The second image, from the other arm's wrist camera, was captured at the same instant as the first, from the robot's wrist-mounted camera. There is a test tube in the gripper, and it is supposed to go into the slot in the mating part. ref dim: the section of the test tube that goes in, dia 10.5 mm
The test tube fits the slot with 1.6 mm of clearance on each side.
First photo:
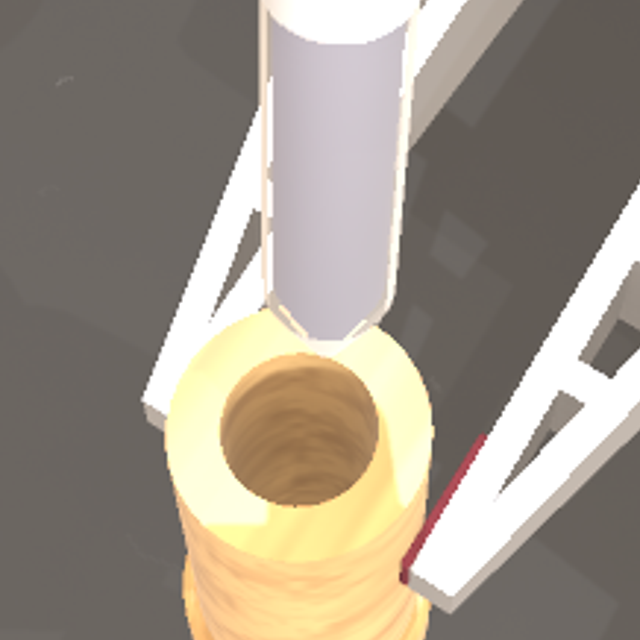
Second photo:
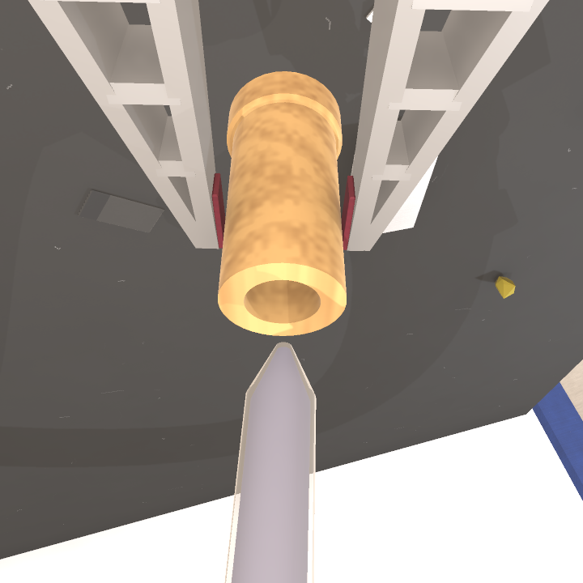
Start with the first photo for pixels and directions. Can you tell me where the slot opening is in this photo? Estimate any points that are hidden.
[299, 428]
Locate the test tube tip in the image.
[326, 342]
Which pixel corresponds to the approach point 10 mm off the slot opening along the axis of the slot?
[296, 384]
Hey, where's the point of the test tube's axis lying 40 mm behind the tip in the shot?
[338, 39]
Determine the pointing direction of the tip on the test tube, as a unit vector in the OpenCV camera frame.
[-0.05, 0.66, 0.75]
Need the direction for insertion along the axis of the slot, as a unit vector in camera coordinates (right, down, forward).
[-0.02, 0.57, 0.82]
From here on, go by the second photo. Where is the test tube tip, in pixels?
[284, 346]
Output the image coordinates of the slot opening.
[282, 302]
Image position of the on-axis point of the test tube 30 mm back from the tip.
[271, 543]
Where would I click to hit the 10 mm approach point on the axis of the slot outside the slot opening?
[281, 352]
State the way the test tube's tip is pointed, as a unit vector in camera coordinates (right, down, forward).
[0.04, -0.74, 0.67]
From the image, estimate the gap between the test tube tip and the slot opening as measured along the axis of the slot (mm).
11.2 mm
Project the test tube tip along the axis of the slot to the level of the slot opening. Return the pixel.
[284, 290]
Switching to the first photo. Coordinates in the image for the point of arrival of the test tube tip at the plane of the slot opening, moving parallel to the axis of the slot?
[327, 393]
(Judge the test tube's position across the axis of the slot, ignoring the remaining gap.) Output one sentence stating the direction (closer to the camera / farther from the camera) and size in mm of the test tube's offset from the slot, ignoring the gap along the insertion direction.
The test tube is 2.9 mm farther from the camera.
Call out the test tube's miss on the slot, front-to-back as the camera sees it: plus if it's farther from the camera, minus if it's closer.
+2.9 mm
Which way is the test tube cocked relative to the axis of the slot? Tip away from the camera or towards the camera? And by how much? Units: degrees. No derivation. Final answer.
towards, 7°
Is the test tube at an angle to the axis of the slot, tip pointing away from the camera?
no
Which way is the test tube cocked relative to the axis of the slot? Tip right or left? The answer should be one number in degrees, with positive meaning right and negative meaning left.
-2
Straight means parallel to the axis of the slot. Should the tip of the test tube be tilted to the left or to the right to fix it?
The tip should be tilted to the right.
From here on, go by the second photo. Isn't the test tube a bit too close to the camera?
Yes
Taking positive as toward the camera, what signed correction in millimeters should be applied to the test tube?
-3.9 mm
